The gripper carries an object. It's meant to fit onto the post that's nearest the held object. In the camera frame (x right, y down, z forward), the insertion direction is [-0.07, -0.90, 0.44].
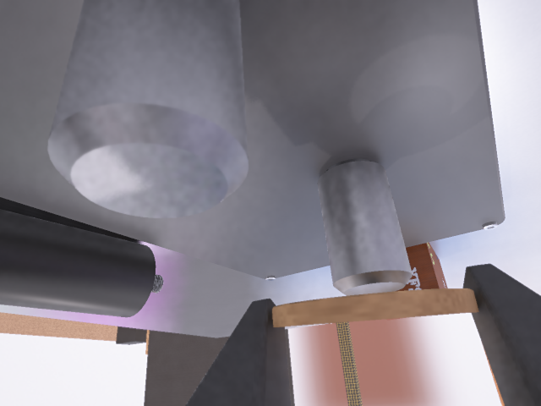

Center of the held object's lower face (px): [366, 300]
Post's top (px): [373, 289]
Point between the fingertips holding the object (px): [364, 293]
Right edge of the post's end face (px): [404, 285]
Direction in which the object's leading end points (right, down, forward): [-0.07, -0.94, 0.33]
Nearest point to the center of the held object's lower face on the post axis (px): [375, 301]
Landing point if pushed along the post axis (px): [363, 288]
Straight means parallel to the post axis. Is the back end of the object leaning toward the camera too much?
No
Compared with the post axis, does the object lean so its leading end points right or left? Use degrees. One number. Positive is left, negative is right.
-2
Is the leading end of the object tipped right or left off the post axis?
Right
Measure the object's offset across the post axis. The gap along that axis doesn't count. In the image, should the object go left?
No
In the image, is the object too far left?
Yes
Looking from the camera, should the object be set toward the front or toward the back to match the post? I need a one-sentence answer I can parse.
It should be set toward the back.
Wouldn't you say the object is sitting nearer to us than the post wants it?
Yes
